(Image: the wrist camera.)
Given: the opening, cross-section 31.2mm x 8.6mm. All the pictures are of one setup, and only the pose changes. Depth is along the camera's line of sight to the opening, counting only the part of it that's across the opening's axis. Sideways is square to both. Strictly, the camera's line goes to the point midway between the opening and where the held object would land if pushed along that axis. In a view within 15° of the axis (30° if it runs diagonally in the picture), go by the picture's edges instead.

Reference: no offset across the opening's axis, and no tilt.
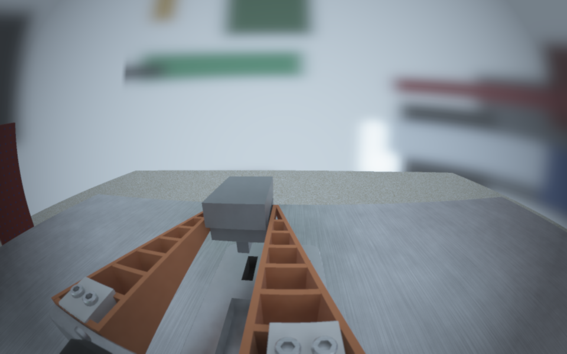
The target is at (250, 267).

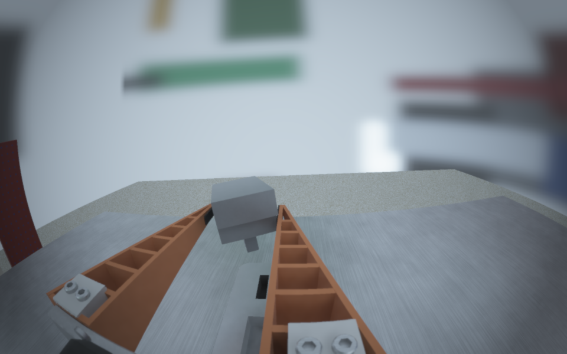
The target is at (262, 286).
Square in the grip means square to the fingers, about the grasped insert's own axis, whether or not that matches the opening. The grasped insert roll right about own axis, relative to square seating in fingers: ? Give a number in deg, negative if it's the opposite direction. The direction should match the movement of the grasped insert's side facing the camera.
20
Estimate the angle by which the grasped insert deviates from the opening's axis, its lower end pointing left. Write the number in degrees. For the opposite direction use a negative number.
-5
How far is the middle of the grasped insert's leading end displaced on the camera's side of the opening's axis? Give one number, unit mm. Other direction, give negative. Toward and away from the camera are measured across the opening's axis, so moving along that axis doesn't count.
4
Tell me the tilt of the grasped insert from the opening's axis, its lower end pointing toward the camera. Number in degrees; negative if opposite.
4
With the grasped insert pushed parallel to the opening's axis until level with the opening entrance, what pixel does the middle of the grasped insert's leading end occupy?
(257, 290)

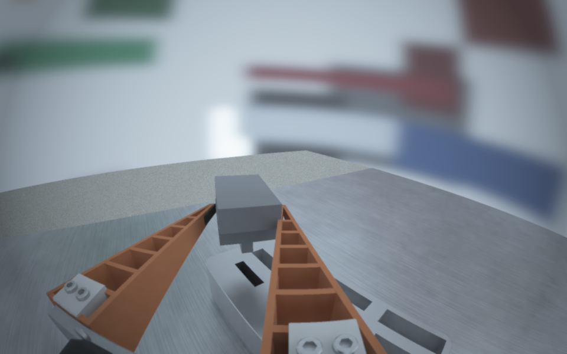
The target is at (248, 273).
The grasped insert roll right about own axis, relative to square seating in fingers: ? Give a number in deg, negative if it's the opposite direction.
21
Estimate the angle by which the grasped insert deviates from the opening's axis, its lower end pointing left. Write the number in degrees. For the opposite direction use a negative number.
0
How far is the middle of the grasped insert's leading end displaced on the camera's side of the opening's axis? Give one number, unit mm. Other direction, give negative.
-5
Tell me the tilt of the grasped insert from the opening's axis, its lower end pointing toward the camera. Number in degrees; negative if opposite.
0
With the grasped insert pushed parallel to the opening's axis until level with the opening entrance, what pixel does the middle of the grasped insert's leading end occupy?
(245, 268)

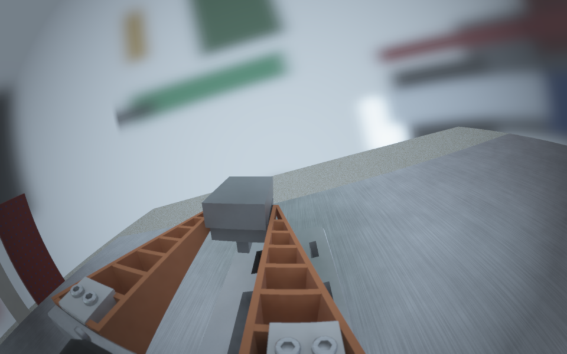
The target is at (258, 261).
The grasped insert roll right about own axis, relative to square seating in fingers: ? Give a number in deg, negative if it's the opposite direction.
0
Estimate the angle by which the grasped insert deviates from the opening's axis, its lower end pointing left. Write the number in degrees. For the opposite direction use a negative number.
15
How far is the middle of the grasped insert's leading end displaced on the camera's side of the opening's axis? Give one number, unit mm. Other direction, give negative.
6
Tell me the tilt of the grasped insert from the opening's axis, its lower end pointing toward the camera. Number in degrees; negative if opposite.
-6
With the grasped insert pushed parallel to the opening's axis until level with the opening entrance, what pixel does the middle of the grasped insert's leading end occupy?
(258, 266)

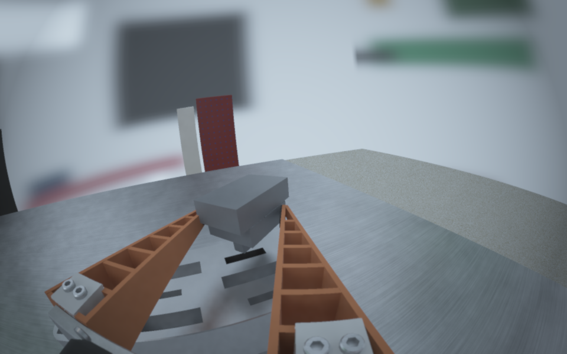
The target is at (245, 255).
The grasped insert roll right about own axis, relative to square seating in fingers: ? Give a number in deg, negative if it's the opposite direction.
-26
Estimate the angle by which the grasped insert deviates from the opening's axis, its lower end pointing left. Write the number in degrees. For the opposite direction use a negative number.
0
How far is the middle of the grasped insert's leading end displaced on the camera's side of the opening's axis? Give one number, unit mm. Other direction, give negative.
-2
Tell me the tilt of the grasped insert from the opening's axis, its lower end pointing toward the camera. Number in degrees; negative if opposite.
0
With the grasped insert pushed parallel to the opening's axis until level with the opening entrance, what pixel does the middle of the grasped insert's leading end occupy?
(254, 252)

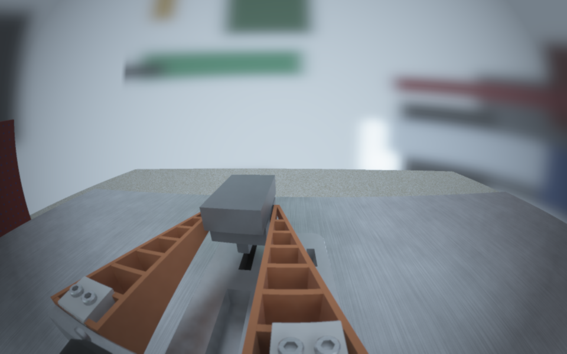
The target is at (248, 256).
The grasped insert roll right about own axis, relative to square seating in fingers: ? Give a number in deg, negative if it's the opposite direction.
-4
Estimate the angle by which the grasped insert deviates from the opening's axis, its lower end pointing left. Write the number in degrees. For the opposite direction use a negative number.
-2
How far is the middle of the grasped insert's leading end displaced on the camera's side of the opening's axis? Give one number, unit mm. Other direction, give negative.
-9
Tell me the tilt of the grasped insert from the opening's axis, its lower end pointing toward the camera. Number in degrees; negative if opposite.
-4
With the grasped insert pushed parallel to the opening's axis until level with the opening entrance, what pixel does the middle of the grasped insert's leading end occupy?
(249, 249)

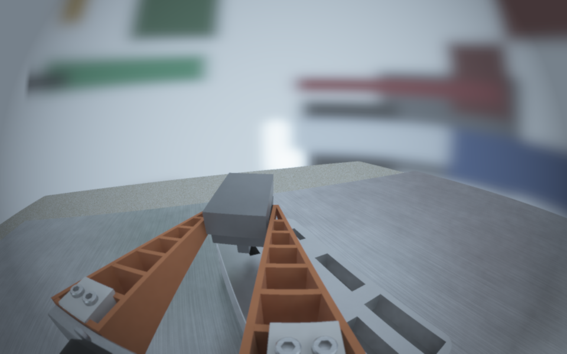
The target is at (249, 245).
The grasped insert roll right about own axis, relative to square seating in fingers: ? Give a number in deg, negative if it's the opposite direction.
0
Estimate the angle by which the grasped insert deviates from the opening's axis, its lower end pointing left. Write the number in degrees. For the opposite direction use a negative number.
0
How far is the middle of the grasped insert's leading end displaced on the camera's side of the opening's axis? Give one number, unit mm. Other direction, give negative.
14
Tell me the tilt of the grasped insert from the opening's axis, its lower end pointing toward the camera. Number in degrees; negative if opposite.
-9
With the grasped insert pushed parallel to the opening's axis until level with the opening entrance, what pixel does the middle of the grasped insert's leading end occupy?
(248, 254)

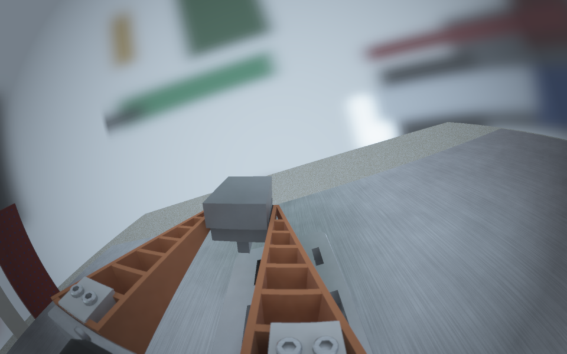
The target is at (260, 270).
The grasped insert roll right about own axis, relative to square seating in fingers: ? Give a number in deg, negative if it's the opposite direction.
2
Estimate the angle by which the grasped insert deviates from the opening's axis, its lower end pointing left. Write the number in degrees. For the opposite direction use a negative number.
16
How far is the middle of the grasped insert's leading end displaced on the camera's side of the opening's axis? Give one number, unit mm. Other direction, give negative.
-4
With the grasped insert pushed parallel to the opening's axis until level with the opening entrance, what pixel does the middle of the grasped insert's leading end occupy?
(259, 268)
